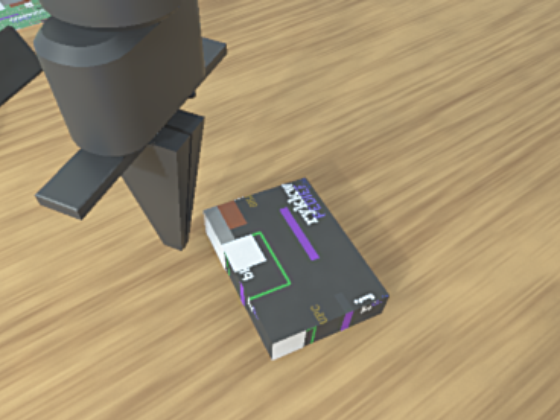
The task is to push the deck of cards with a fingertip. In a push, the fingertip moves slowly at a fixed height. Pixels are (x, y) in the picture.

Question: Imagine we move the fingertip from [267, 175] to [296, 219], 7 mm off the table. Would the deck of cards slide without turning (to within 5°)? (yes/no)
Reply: no
